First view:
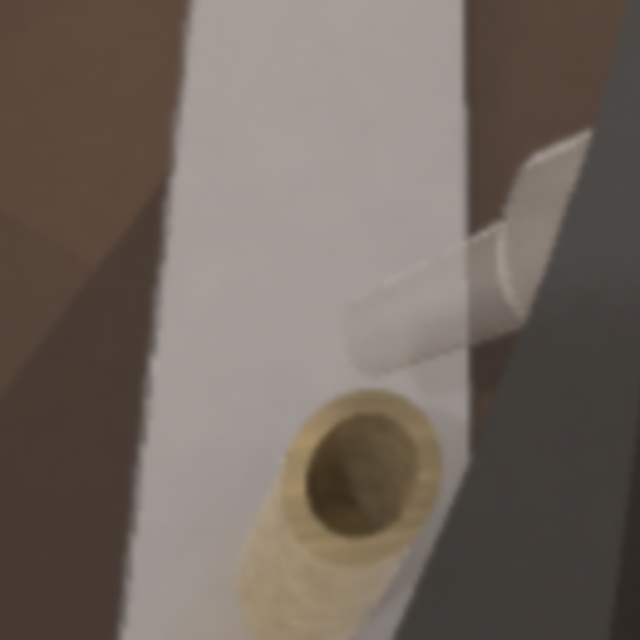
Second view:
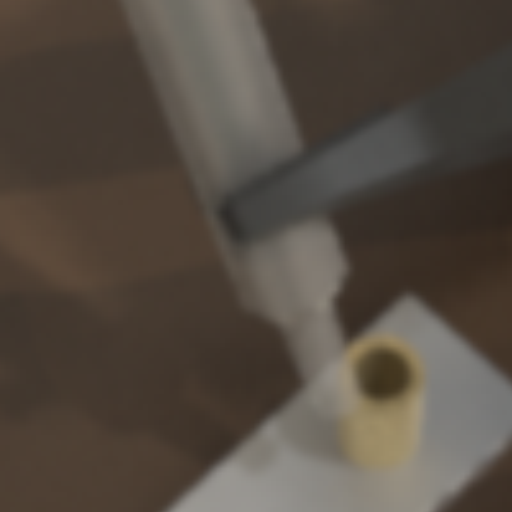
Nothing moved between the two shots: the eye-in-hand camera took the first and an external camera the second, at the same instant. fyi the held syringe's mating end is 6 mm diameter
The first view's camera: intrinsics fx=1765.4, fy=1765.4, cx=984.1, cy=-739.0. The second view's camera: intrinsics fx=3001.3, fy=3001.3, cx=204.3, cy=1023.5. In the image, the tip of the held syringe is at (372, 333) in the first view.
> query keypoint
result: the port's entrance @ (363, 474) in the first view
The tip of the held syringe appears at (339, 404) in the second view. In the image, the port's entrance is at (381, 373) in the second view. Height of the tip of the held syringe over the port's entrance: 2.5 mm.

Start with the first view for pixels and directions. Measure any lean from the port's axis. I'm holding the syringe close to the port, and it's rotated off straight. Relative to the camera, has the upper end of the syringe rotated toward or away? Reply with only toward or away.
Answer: away
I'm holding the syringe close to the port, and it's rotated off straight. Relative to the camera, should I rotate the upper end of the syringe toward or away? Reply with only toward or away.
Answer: toward
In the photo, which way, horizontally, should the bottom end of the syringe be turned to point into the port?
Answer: Right
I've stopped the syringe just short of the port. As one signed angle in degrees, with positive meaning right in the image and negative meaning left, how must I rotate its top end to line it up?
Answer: -32°
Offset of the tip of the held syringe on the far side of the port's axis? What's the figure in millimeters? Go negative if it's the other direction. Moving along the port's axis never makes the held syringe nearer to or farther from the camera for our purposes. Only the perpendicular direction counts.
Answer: 6.0
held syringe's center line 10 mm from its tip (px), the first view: (494, 281)
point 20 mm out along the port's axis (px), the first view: (444, 321)
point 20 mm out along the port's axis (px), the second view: (387, 281)
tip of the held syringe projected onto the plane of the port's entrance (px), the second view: (339, 415)
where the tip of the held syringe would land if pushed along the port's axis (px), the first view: (363, 351)
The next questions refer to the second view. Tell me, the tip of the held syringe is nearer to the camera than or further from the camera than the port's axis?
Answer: nearer
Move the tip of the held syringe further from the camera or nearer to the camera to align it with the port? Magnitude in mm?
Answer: further, 5.2 mm
